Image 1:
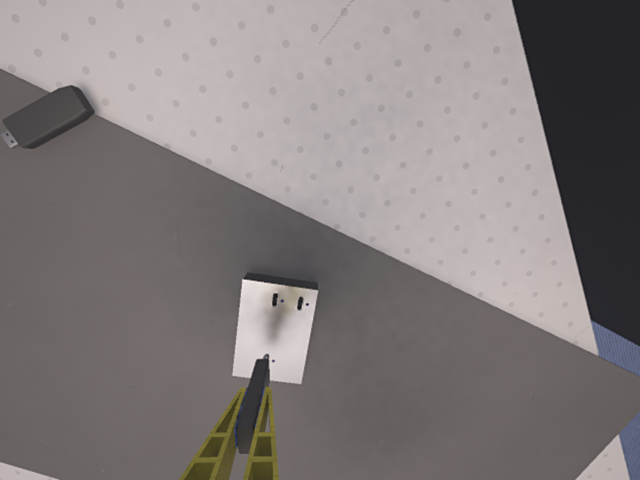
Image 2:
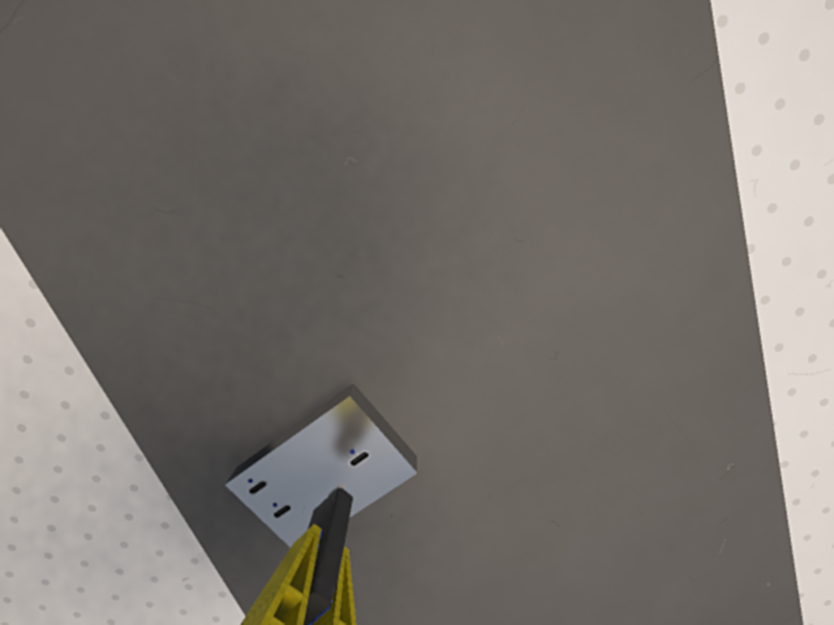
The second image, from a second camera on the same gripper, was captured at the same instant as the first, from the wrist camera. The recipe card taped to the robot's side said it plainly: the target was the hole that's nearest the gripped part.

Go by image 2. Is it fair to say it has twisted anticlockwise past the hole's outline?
Yes

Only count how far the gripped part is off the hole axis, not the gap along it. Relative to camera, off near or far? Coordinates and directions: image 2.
Far

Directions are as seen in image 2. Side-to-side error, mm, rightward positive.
-5.9 mm

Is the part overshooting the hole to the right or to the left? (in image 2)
left

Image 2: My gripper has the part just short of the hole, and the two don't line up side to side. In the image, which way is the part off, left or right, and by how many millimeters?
Left, 5.9 mm
